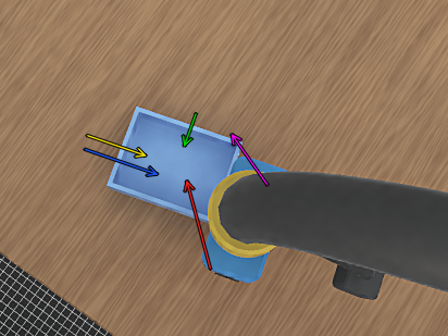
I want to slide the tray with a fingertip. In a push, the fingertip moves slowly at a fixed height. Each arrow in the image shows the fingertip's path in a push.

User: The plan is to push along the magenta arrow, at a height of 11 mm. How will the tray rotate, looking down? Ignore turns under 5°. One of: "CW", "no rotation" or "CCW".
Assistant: CCW
